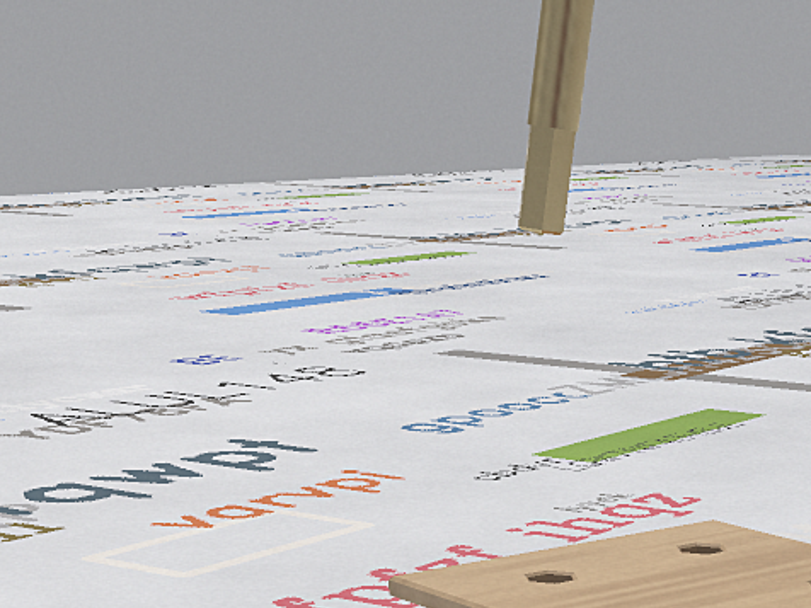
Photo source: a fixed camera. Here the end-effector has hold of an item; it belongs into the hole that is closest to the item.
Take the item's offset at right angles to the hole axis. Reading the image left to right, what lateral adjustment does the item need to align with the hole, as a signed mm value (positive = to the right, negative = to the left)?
+0.9 mm

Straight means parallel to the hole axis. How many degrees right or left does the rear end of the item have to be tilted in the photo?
7° left.

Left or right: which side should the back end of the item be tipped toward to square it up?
Left
